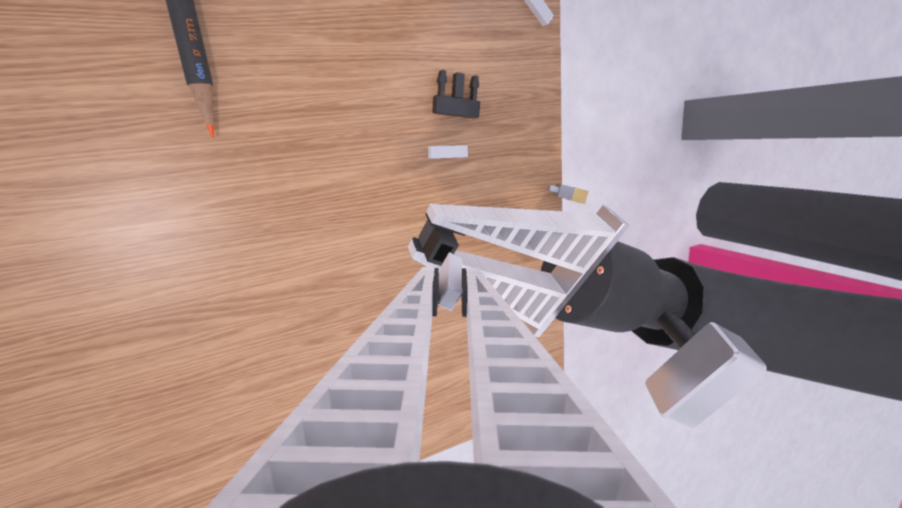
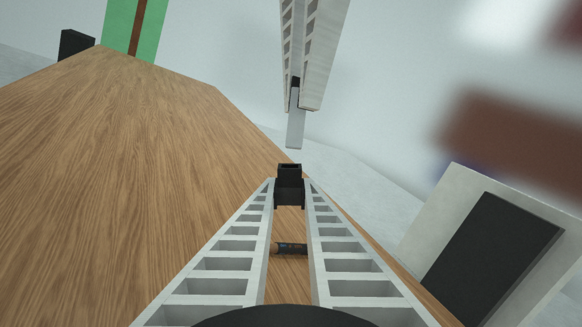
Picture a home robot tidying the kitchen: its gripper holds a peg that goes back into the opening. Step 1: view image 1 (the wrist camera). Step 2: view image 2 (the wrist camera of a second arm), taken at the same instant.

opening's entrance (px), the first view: [443, 253]
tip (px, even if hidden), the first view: [450, 263]
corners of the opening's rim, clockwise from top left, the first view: [441, 243], [453, 247], [444, 263], [432, 259]
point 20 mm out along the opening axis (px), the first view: [453, 277]
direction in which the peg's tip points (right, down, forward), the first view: [0.01, -0.40, 0.92]
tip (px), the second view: [293, 148]
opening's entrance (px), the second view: [289, 166]
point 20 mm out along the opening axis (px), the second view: [290, 133]
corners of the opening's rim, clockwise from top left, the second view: [281, 164], [298, 164], [298, 168], [281, 167]
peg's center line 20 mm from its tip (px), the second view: [297, 115]
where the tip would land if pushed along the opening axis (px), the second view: [293, 166]
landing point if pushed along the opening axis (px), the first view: [445, 250]

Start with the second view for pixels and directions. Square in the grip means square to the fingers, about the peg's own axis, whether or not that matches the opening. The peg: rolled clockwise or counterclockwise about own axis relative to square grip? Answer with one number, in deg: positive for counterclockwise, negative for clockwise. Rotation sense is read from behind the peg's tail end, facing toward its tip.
-27.4

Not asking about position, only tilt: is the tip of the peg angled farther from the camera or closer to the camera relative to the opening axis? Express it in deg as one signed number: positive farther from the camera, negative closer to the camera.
-19.6

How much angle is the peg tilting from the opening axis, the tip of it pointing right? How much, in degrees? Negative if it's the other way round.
-5.2

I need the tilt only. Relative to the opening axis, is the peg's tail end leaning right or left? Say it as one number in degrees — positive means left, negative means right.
-5.2

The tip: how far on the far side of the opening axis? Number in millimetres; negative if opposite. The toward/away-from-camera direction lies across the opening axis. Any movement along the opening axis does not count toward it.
0

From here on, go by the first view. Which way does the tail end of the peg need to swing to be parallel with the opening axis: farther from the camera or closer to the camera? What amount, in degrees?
farther, 18.0°

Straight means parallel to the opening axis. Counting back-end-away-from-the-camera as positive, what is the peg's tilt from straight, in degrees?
-18.0 degrees

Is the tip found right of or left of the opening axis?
right

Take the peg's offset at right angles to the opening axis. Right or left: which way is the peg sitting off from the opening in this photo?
right
